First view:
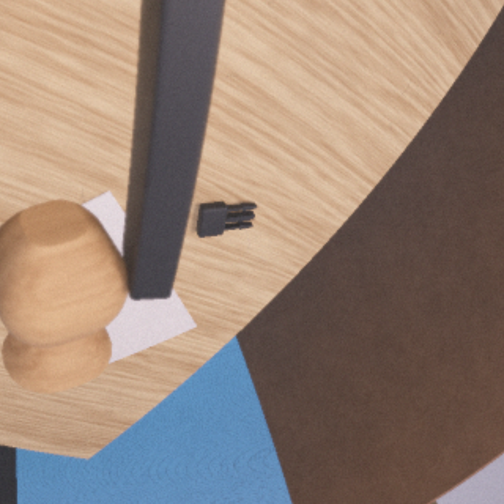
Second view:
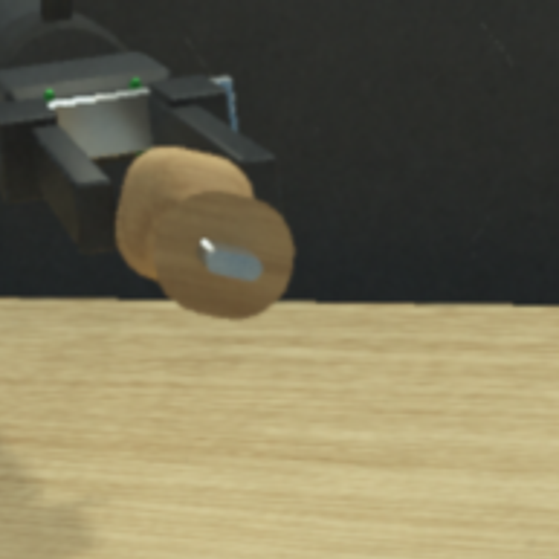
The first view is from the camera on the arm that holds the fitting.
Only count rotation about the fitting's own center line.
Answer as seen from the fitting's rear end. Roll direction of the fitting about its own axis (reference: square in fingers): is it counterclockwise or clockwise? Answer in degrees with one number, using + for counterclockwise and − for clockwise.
19.8
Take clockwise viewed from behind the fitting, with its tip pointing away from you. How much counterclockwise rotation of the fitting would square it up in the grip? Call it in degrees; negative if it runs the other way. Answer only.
-19.8
